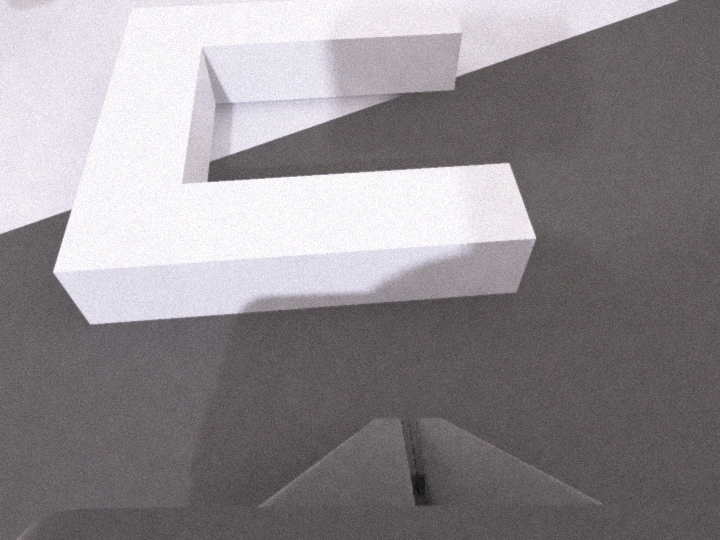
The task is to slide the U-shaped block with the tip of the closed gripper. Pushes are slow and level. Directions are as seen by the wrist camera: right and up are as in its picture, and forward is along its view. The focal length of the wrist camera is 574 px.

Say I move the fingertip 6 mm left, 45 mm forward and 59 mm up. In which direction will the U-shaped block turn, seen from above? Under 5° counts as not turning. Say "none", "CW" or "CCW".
CCW
